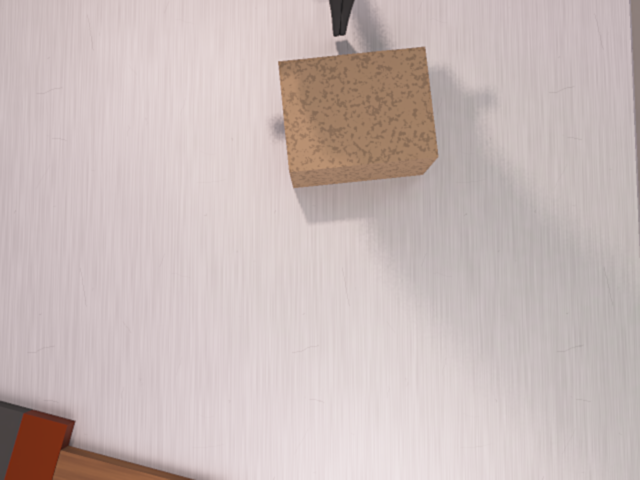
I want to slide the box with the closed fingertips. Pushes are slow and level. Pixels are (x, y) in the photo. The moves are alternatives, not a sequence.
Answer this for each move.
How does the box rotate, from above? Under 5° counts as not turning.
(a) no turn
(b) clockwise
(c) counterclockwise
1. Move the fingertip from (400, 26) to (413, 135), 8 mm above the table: b
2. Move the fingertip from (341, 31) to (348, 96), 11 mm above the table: a
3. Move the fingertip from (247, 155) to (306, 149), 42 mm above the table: c
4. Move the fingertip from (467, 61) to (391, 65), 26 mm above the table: c
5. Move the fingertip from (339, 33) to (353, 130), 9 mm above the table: a
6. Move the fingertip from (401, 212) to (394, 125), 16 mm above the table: c
